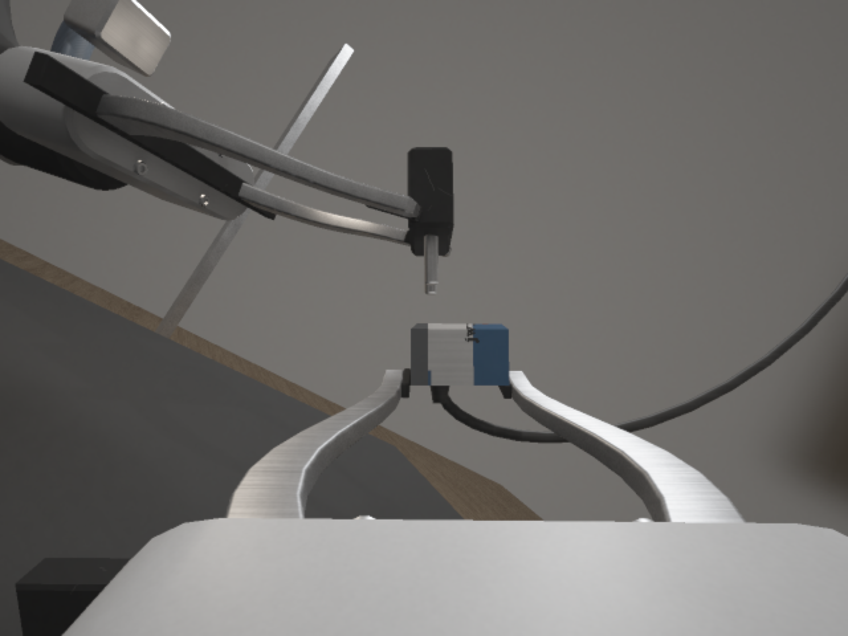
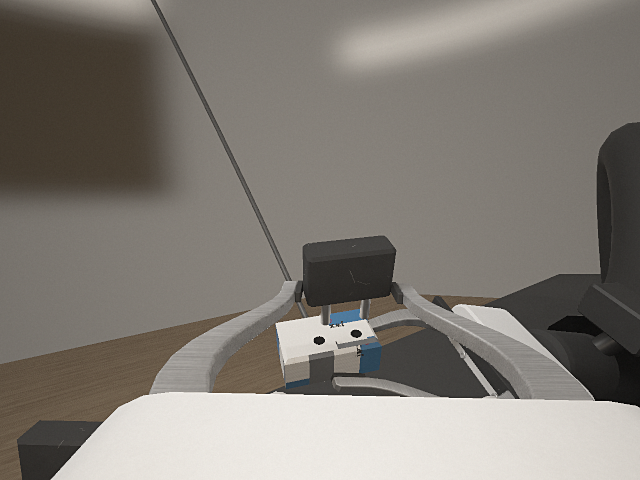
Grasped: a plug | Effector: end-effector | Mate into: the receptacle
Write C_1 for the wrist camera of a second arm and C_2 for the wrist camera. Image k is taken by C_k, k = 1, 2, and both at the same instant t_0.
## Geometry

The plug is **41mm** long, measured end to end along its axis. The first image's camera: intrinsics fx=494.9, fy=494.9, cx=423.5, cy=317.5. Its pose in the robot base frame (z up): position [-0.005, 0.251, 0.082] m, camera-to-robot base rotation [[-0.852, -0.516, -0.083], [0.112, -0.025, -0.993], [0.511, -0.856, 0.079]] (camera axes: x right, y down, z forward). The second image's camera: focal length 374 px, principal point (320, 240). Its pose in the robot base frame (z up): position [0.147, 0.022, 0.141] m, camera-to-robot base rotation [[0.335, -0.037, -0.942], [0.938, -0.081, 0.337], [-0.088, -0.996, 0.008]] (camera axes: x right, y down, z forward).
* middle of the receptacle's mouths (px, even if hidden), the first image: (439, 329)
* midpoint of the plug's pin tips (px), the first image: (431, 289)
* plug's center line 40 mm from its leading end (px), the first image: (429, 173)
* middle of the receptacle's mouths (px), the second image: (337, 337)
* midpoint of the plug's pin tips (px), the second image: (344, 320)
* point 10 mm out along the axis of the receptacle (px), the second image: (338, 321)
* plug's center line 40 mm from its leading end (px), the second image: (349, 247)
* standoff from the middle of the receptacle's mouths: 13.0 mm
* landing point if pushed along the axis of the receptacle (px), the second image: (343, 340)
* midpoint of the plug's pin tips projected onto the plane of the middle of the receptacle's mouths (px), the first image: (431, 328)
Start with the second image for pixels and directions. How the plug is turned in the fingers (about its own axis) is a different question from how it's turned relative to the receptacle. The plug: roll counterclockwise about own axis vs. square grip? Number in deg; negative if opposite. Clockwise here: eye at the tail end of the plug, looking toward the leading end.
14
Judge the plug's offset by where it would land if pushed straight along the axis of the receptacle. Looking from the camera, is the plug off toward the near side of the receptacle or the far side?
Near side
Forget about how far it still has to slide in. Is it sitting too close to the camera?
Yes
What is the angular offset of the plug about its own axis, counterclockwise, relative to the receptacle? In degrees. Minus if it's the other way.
-2
